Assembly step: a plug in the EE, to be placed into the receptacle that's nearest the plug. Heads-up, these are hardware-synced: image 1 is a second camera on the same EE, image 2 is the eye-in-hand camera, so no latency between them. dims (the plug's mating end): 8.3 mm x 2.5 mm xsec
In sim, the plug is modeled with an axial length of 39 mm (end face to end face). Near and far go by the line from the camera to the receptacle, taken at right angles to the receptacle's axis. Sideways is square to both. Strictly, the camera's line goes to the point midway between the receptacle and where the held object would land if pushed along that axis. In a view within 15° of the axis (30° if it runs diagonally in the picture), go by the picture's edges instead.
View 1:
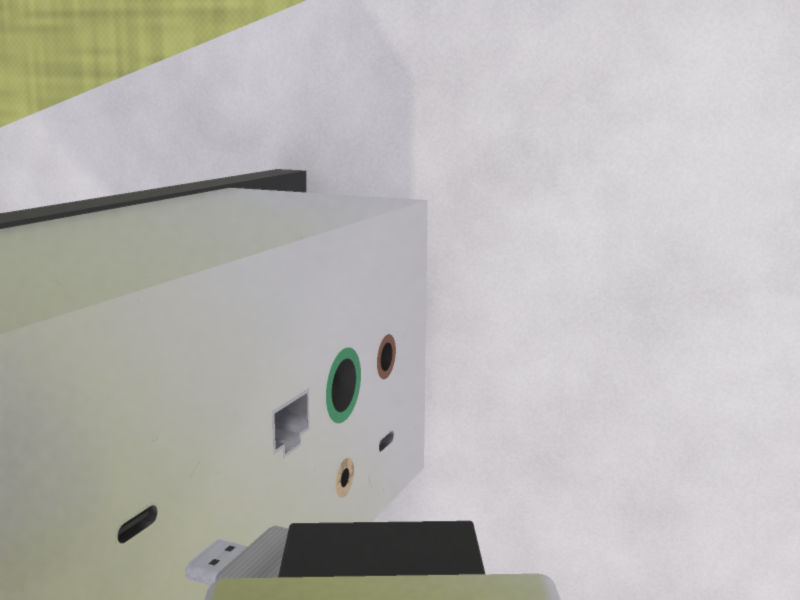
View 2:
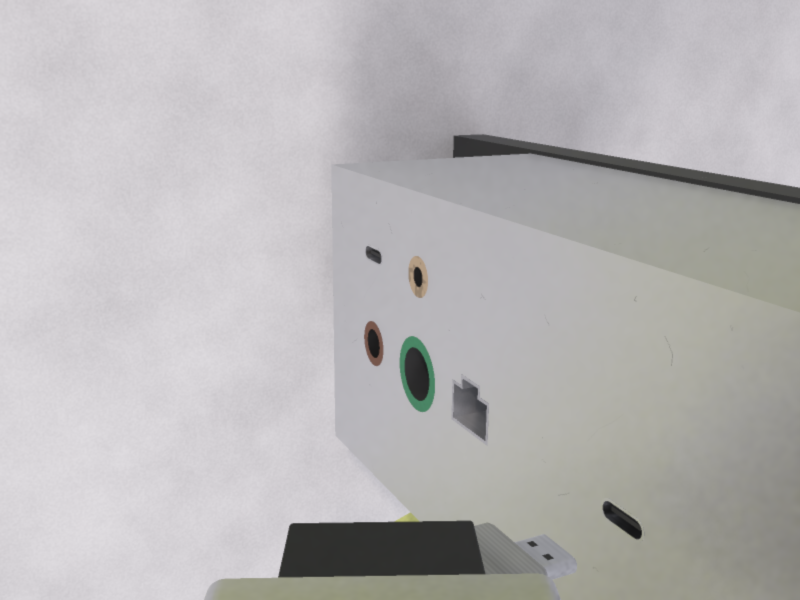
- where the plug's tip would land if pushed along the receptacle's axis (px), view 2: [638, 529]
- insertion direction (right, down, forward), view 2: [0.90, -0.12, 0.43]
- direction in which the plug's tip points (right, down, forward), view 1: [-0.92, -0.10, 0.39]
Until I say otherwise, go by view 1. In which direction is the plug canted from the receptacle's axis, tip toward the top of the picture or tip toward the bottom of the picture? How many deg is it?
0 degrees
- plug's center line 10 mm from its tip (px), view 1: [264, 574]
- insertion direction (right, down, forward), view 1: [-0.92, -0.10, 0.39]
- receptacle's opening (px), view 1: [137, 523]
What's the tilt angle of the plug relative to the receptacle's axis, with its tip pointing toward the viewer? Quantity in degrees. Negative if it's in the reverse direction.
0
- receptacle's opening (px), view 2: [621, 519]
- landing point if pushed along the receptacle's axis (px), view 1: [121, 536]
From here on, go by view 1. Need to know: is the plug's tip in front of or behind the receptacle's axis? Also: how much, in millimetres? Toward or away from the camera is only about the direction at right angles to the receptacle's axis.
2.7 mm in front
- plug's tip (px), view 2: [559, 552]
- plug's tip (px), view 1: [202, 558]
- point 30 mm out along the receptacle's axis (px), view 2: [445, 570]
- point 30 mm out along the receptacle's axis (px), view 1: [317, 569]
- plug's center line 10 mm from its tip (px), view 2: [498, 570]
